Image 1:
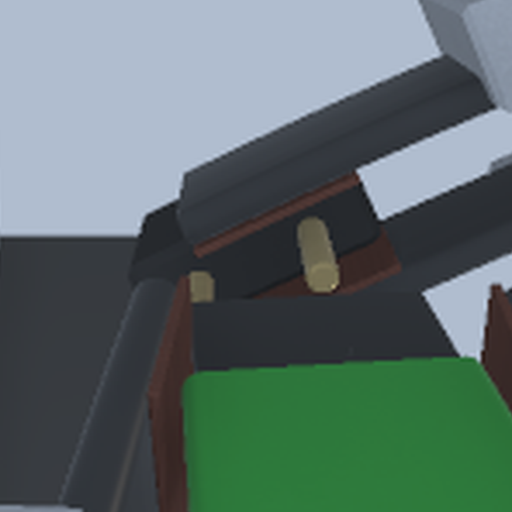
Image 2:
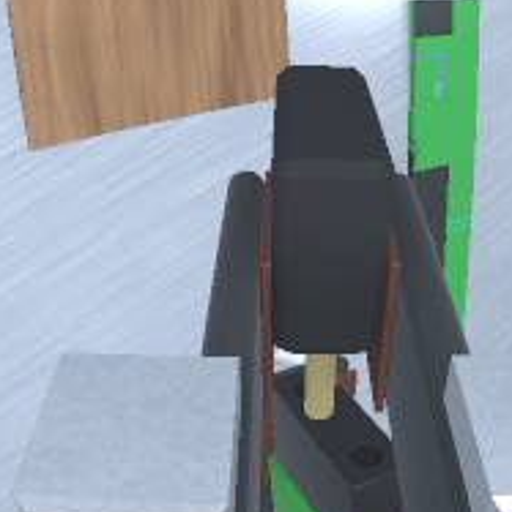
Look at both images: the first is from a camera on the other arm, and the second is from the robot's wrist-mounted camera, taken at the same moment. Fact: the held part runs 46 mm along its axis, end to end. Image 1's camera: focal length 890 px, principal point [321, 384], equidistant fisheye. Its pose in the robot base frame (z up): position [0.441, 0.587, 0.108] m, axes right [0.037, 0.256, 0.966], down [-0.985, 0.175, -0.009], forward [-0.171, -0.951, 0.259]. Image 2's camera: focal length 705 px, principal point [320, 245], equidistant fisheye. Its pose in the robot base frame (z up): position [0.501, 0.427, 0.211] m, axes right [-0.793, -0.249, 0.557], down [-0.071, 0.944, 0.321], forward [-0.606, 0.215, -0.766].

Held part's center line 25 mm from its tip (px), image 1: [253, 241]
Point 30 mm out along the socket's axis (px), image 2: [333, 259]
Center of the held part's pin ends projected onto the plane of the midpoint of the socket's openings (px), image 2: [317, 400]

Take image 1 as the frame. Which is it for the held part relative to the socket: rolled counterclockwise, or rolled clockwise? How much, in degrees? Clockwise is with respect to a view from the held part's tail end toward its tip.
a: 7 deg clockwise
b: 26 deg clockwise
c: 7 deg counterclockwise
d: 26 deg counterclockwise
b
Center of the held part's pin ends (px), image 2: [316, 371]
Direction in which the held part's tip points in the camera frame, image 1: [0.09, 0.50, -0.86]
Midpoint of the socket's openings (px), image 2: [336, 419]
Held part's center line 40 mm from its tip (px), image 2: [325, 143]
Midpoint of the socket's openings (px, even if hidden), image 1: [307, 331]

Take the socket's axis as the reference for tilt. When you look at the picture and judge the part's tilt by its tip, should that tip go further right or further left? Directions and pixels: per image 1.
The tip should go further right.

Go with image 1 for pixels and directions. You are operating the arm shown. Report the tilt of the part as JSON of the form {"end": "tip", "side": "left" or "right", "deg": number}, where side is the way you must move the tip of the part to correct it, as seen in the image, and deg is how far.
{"end": "tip", "side": "right", "deg": 4}
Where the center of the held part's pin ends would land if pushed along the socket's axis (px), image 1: [263, 331]
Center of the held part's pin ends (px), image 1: [258, 308]

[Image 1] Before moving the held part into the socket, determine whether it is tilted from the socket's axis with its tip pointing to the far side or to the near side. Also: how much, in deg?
Near side, 2 deg

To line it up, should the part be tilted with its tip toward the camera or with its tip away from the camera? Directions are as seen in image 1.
Tilt it 2° with its tip away from the camera.

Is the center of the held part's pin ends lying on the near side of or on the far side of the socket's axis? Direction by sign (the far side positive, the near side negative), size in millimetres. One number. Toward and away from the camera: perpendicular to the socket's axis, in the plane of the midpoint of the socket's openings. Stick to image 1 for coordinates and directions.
-1.8

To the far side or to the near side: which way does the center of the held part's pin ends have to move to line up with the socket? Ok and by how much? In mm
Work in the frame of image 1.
Far side, 1.8 mm
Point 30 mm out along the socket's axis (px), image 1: [279, 242]

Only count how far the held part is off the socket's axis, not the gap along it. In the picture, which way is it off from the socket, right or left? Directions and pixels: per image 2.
left

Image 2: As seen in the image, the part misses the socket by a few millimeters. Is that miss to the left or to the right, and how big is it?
To the left, 3.0 mm

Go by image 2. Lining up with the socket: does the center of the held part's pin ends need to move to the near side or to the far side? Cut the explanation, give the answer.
Near side
